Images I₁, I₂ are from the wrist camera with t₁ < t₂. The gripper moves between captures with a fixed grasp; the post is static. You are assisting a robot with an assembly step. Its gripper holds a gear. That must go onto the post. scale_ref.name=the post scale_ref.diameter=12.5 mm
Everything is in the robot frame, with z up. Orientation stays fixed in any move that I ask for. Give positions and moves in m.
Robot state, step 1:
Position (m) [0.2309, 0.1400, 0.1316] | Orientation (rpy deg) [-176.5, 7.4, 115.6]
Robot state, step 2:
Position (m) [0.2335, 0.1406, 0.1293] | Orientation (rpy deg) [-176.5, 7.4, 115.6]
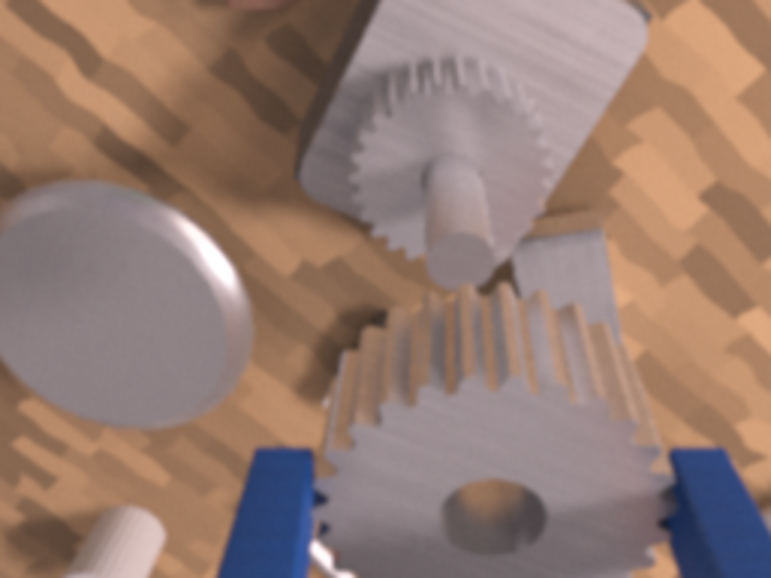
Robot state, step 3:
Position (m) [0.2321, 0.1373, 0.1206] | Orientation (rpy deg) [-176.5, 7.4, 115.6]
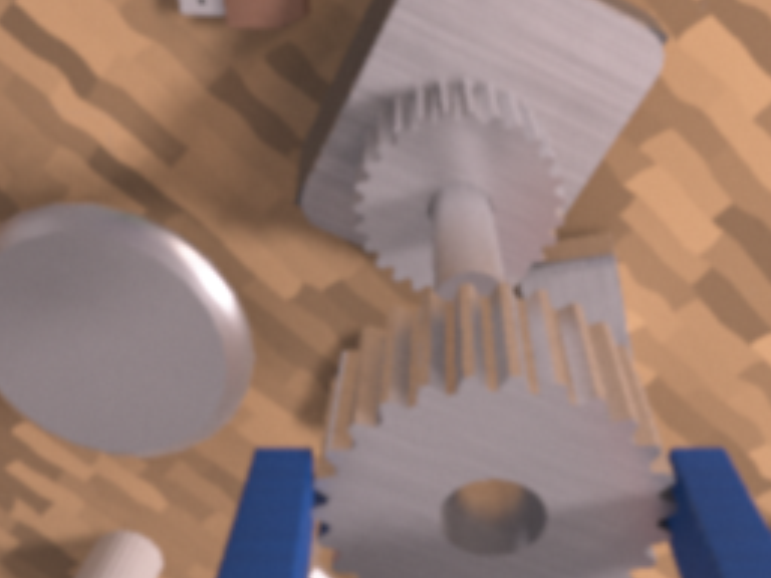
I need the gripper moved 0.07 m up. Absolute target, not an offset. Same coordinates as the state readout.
[0.2321, 0.1373, 0.1906]
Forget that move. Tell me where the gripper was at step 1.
[0.2309, 0.1400, 0.1316]
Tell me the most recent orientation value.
[-176.5, 7.4, 115.6]
